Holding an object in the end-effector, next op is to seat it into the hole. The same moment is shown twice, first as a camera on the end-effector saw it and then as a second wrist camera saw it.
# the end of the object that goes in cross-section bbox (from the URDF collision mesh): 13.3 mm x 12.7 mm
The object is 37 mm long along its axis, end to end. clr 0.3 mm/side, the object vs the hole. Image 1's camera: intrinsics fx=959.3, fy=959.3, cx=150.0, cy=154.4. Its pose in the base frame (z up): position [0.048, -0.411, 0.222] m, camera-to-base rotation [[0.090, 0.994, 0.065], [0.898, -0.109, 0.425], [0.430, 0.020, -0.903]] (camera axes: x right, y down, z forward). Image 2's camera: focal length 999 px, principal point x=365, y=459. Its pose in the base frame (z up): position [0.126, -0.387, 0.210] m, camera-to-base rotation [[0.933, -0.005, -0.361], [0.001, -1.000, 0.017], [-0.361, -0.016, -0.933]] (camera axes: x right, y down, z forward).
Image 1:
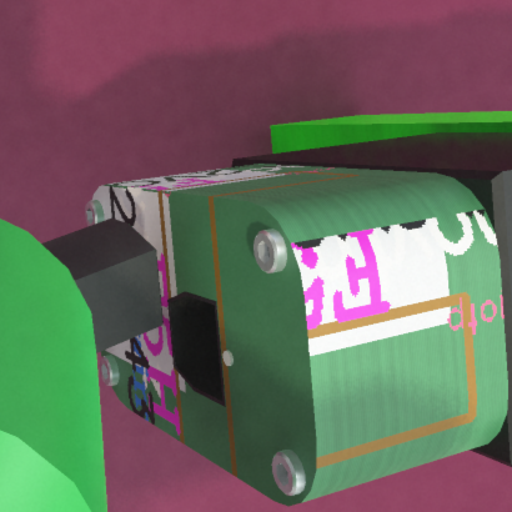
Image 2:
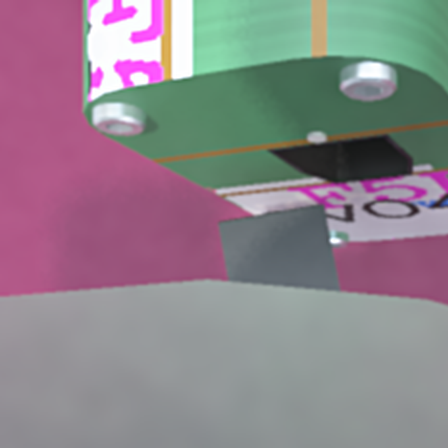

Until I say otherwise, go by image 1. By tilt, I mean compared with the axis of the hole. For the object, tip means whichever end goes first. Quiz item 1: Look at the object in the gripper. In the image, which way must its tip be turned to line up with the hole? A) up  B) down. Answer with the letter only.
B
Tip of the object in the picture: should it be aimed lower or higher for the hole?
lower
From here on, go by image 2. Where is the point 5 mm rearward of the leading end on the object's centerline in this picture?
x=282, y=267
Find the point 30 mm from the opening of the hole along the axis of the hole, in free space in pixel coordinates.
x=350, y=418
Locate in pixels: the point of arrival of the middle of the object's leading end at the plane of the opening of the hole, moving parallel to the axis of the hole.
x=275, y=181
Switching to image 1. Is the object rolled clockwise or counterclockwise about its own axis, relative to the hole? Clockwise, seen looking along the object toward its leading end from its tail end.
Clockwise
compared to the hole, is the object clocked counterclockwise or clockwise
clockwise
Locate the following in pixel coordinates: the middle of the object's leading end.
x=137, y=264
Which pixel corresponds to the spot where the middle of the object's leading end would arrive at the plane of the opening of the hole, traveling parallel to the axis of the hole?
x=174, y=257
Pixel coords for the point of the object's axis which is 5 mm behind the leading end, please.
x=106, y=276
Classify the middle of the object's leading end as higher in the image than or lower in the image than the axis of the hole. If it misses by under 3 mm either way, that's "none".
Higher
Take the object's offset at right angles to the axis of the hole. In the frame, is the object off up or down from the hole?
up
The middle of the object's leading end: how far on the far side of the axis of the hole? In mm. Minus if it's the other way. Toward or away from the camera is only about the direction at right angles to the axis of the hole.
+1
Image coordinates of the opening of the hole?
x=194, y=343
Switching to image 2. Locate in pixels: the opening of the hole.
x=350, y=162
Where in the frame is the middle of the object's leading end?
x=275, y=228
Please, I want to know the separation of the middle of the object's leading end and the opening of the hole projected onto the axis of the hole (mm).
6
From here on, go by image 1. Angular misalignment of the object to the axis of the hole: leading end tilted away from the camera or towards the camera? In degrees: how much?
3° towards
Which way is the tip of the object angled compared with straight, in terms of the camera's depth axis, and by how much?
Toward the camera, 3°
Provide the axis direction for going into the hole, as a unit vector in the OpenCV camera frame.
[0.90, -0.11, 0.43]
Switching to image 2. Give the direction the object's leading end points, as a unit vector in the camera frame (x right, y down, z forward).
[-0.18, -0.98, 0.07]
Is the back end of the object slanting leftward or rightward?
It slants rightward.
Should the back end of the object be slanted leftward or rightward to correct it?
It should be slanted leftward.
